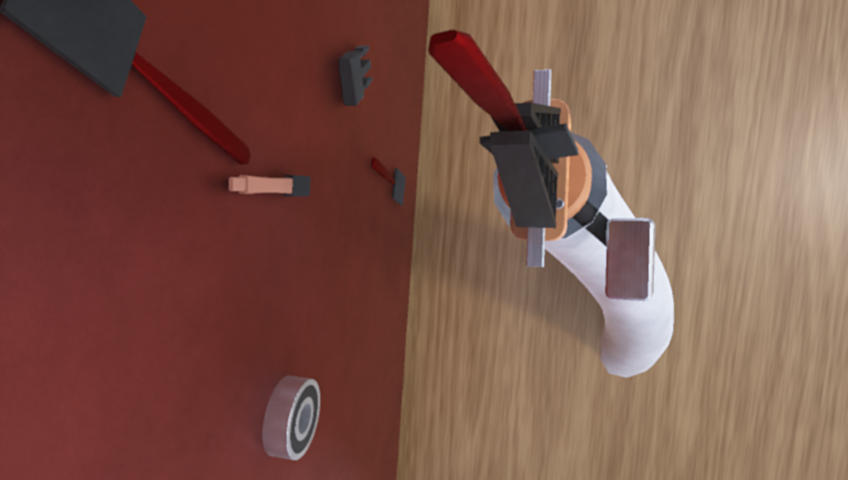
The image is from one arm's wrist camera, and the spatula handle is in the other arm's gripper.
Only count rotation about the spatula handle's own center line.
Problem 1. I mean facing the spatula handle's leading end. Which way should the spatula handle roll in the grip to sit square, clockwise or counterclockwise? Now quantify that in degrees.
7 degrees clockwise
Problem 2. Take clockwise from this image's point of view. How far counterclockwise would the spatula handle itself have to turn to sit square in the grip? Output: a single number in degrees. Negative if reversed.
-7
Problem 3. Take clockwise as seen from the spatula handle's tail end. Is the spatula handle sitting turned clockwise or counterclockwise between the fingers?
clockwise
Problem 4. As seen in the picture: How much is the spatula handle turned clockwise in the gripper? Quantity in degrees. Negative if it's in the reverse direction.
-7
